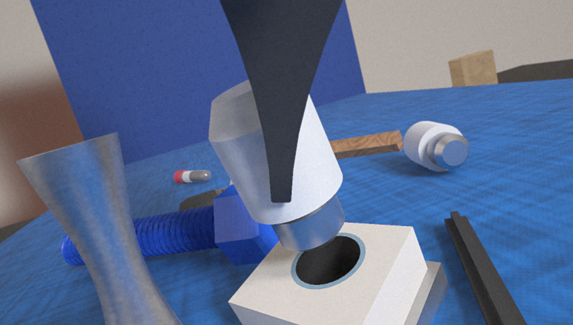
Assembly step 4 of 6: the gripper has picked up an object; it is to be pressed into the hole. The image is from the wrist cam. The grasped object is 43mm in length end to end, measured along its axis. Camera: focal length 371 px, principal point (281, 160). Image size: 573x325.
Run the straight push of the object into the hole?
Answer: Yes. It's lined up and straight, so push it straight in.

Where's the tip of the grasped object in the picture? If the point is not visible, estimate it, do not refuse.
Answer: (315, 234)

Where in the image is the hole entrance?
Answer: (327, 258)

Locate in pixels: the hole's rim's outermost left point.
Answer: (296, 273)

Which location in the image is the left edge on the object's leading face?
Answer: (293, 245)

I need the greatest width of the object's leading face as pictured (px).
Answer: 48

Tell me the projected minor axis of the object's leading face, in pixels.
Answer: 27

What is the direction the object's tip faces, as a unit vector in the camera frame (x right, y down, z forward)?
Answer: [0.41, 0.84, 0.35]

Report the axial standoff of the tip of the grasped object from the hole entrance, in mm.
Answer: 8.6

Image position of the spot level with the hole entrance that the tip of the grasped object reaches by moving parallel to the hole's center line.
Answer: (327, 258)
